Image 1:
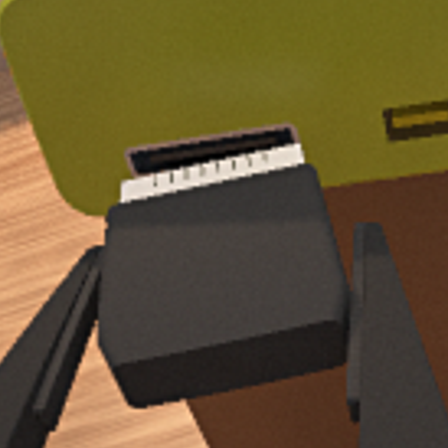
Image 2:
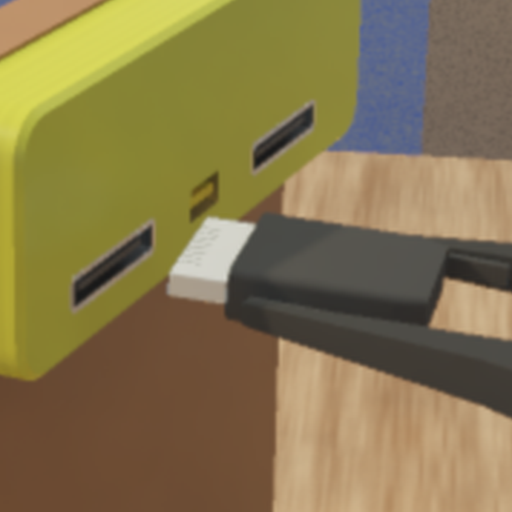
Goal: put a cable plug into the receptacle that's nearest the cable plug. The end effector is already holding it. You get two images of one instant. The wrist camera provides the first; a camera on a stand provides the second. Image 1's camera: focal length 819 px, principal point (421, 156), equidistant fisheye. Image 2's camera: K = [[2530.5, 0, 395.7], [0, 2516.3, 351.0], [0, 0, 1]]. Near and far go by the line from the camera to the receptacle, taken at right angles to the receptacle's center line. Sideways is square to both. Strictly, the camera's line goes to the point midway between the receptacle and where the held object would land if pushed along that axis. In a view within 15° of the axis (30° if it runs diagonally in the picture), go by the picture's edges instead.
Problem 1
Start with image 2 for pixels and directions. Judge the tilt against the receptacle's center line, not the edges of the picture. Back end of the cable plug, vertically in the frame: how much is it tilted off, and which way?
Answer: 2°, up
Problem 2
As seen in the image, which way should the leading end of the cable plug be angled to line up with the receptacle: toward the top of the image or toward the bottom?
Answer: top
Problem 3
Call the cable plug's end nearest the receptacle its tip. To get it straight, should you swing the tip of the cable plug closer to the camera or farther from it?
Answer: farther
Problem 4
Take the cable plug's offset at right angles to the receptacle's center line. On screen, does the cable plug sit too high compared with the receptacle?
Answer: Yes
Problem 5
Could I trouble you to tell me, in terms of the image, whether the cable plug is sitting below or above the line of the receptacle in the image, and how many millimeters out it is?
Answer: Above, 4 mm
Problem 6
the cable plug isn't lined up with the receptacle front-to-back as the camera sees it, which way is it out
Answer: back, away from the camera
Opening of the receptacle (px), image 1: (210, 152)
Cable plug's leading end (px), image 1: (212, 172)
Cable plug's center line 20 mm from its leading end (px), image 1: (218, 242)
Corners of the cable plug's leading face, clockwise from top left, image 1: (121, 181), (299, 142), (304, 164), (128, 202)
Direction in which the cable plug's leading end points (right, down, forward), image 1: [-0.25, -0.52, 0.82]
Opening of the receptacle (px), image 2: (114, 264)
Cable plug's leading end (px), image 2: (188, 255)
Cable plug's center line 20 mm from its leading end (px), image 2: (294, 271)
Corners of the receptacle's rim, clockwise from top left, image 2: (73, 281), (152, 223), (152, 248), (73, 309)
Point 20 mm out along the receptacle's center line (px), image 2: (212, 283)
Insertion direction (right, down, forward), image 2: [-0.93, -0.19, 0.30]
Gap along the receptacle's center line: 13 mm
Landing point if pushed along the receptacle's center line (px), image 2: (123, 242)
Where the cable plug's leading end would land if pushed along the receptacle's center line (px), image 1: (225, 135)
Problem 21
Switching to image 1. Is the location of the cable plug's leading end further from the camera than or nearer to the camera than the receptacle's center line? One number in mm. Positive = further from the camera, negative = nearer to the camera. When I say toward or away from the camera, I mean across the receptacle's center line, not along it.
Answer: -5
